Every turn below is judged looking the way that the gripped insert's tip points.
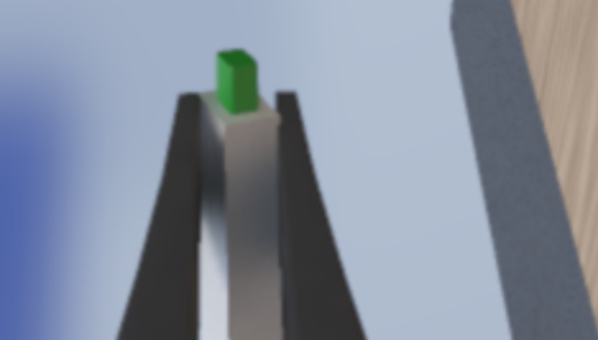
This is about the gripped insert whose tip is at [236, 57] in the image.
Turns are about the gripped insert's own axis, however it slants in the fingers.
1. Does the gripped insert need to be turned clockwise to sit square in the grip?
No

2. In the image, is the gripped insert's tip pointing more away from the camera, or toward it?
Toward
